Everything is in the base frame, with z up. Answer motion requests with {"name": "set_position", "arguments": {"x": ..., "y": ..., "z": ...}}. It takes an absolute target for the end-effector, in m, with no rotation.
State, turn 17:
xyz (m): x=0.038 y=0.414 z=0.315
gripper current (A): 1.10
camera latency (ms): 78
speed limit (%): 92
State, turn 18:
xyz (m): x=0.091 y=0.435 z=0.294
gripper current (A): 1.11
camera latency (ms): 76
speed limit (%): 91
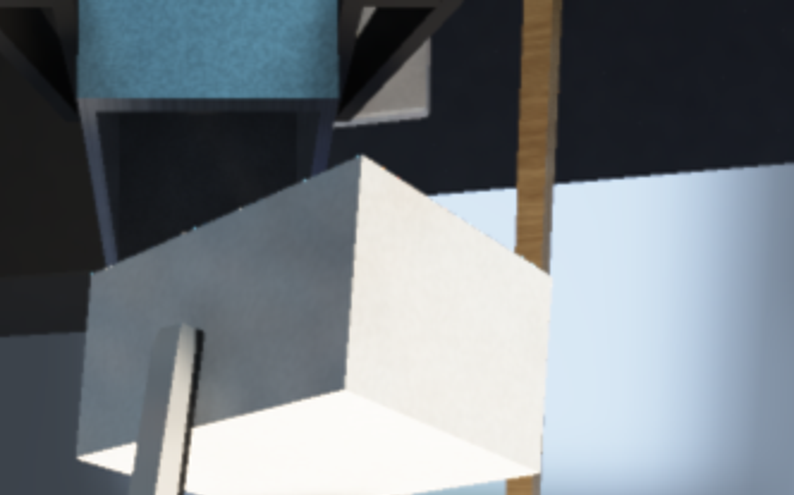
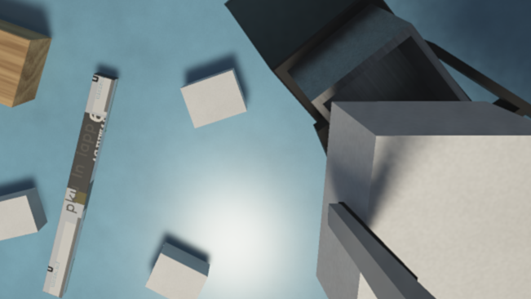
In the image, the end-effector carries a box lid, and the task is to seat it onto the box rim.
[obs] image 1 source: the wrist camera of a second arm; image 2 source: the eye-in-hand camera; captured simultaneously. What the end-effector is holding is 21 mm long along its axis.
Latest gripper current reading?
1.11 A
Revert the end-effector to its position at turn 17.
{"name": "set_position", "arguments": {"x": 0.038, "y": 0.414, "z": 0.315}}
